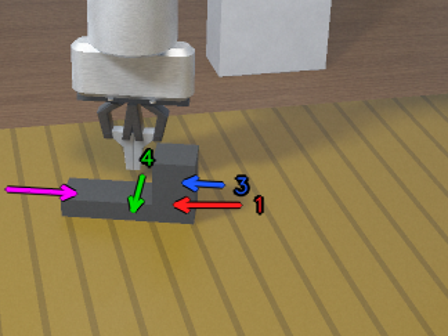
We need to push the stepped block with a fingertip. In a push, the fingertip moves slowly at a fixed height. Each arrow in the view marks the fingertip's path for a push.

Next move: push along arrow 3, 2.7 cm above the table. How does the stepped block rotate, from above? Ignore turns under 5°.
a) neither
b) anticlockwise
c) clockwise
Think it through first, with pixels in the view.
The push goes from (222, 185) to (184, 182).
In the view, it goes mostly left.
The center of mass is at (149, 189). Projected to the push's height, it's at (149, 180).
The push's line passes through the center of mass.
Pushing left, through the center of mass, slides it with almost no turn.
Answer: a
